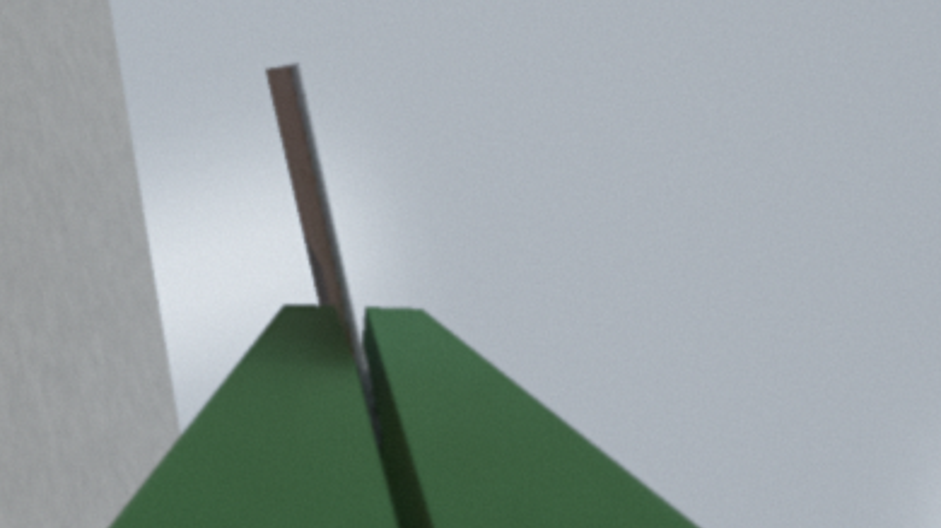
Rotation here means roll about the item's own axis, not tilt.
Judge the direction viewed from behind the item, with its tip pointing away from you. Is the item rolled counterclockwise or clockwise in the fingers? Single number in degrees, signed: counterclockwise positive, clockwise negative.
15

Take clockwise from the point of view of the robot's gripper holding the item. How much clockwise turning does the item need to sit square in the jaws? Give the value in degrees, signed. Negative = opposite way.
15
